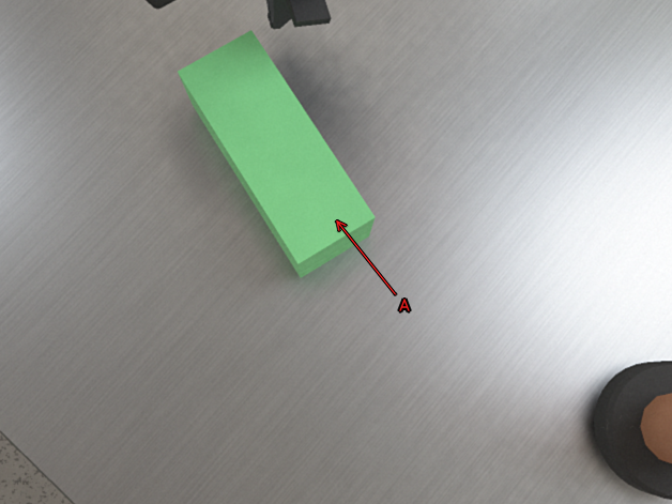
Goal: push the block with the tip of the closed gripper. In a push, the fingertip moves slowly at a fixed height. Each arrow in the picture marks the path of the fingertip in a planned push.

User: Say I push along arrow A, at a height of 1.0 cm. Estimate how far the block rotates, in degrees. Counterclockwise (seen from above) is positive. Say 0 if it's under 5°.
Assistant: 0
